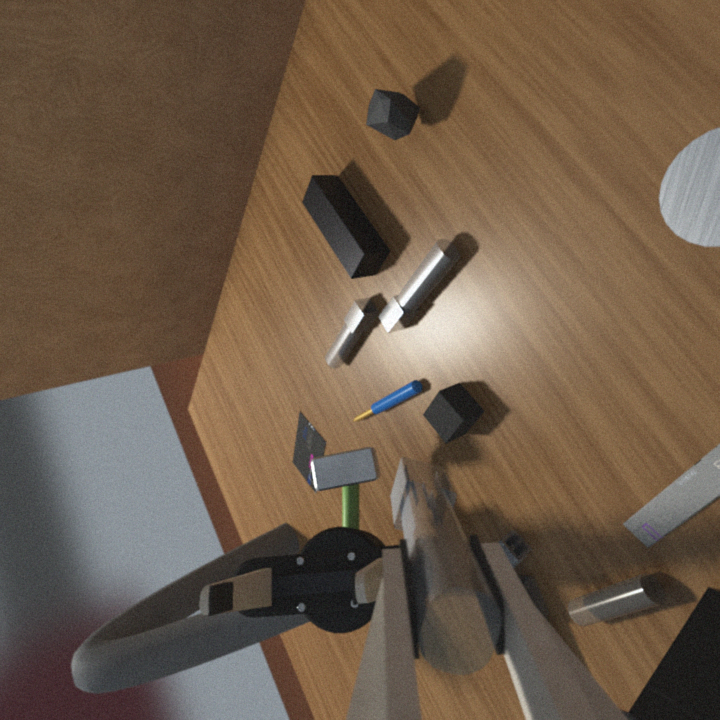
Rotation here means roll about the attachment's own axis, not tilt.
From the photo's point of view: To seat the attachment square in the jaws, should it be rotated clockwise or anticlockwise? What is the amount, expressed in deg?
Anticlockwise, 19°
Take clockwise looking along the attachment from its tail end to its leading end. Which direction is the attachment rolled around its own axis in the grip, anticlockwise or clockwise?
Clockwise
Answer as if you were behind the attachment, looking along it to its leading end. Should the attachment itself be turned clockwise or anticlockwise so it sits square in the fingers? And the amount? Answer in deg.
Anticlockwise, 19°
